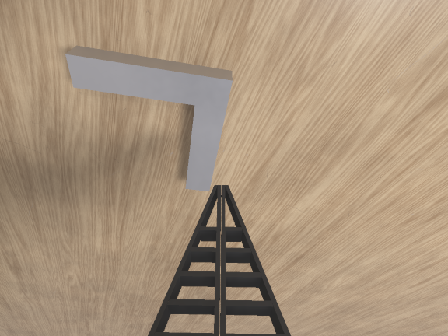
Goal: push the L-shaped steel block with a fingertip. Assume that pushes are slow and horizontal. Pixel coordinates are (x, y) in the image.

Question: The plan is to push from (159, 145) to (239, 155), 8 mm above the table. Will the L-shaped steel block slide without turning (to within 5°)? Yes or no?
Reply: No

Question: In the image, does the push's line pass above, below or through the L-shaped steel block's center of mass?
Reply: Below it

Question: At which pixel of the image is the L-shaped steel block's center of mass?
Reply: (179, 115)
